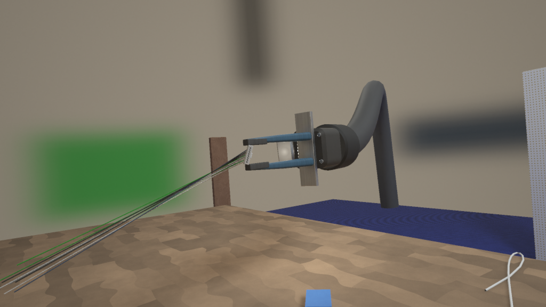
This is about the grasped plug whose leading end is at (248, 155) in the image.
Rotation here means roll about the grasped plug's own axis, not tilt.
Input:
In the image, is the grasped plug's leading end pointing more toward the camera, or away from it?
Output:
toward
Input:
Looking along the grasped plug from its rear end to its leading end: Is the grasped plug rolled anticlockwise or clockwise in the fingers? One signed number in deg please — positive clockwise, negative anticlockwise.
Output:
-19
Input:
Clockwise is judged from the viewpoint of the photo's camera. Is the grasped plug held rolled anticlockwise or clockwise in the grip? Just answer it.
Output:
clockwise
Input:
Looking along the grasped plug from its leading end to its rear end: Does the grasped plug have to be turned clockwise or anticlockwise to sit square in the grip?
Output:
anticlockwise
